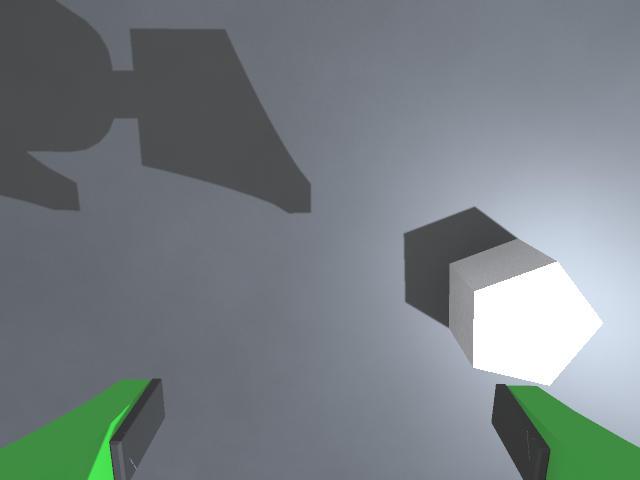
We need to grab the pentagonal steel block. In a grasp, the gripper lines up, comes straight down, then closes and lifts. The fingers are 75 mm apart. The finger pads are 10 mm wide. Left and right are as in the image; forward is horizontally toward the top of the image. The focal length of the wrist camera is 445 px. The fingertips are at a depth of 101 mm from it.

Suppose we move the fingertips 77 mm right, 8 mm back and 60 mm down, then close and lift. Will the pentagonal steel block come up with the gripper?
Yes

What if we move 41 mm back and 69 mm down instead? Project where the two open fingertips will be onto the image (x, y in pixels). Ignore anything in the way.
(233, 386) and (420, 388)

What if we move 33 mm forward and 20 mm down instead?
(180, 236) and (477, 240)
